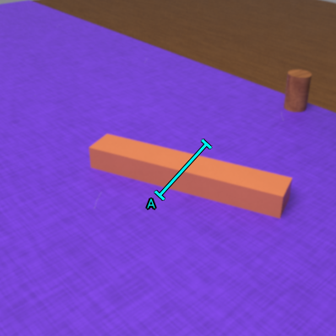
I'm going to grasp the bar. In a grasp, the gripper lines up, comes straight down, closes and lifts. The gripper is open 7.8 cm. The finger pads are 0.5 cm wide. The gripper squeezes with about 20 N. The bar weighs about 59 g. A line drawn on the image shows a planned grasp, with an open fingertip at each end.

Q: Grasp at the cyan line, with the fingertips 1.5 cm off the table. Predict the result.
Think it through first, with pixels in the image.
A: Open fingertips: [159, 195] and [206, 144]
Way in: clear.
The fingers overlap it by 0.3 cm from their tips.
Width at the pads: 2.4 cm
Once gripped, the pads press on it head-on.
Weight: about 59 g
Center of mass: [186, 172], 0.1 cm horizontally from the middle of where it's gripped
The pads can hold that.
Answer: It's held firmly, and lifts cleanly.
